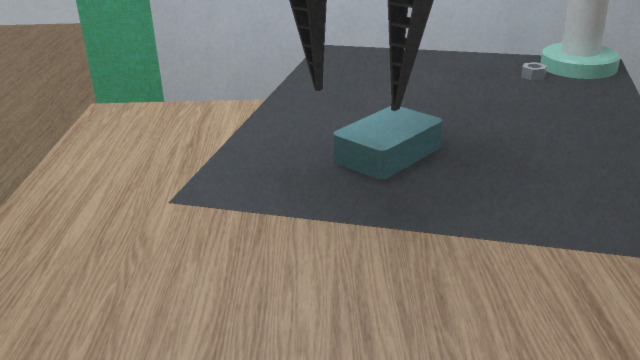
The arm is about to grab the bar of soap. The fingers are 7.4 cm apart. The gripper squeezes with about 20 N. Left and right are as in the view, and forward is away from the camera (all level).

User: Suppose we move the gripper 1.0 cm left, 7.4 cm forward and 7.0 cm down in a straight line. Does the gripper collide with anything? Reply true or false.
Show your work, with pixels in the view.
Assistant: Path of the gripper's tip: (355, 99) to (341, 140)
Height above the table: 6.8 cm to -0.2 cm
After 6.0 cm, a finger hits the bar of soap at (382, 134).
Answer: true
